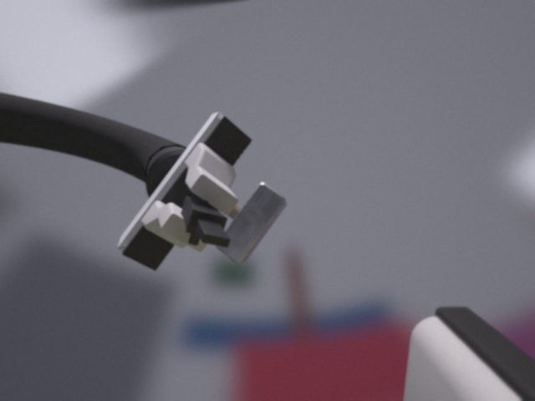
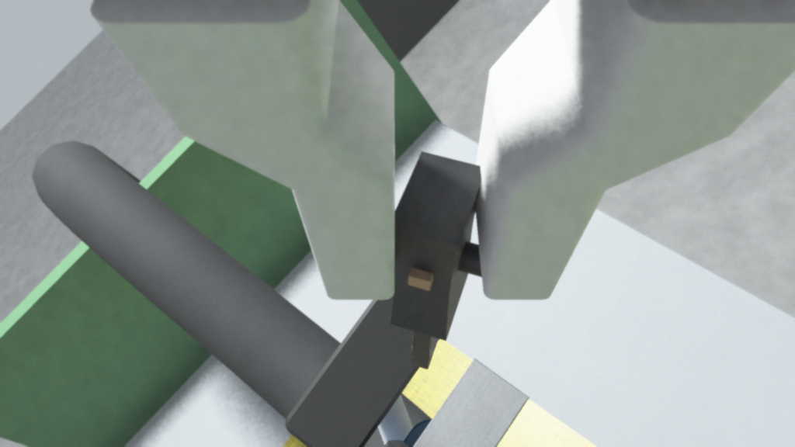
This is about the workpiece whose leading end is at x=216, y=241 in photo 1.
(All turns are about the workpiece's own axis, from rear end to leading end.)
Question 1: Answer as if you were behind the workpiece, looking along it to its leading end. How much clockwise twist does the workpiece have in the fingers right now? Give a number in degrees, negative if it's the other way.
+19
